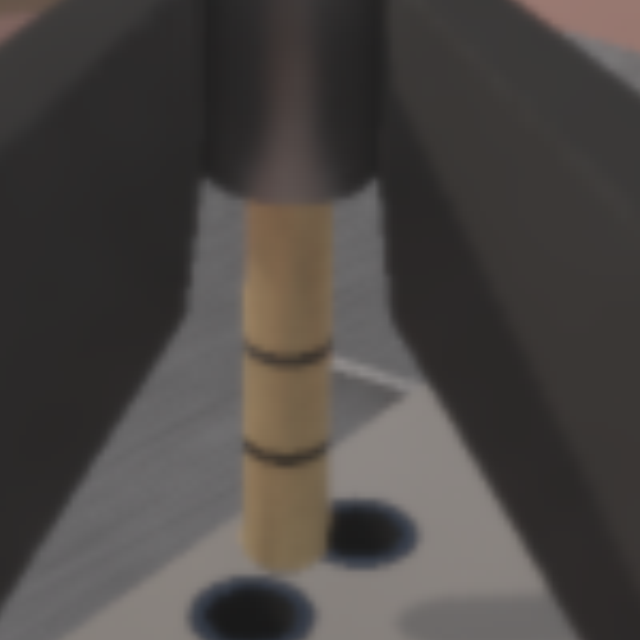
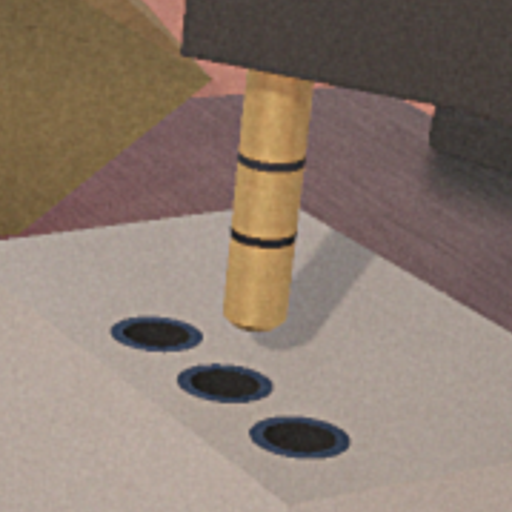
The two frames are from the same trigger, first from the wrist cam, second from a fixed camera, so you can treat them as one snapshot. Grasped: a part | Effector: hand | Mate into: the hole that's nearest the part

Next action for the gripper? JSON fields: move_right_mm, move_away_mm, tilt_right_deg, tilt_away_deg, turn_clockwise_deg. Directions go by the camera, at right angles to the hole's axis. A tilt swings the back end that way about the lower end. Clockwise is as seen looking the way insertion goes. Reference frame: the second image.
{"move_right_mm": -2.2, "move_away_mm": -1.8, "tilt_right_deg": 0, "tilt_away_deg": 0, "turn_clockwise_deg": 0}
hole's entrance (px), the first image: [251, 615]
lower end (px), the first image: [284, 555]
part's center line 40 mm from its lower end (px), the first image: [292, 34]
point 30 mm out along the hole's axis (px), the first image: [257, 236]
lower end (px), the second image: [253, 323]
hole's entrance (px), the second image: [225, 383]
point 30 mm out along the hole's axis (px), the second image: [255, 87]
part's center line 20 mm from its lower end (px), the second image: [275, 126]
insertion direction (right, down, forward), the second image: [-0.04, 0.87, 0.49]
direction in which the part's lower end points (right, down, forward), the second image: [-0.04, 0.87, 0.49]
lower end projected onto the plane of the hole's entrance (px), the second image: [247, 378]
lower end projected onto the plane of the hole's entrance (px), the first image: [283, 628]
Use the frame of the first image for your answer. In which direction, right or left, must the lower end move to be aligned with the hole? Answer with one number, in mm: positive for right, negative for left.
-2.4
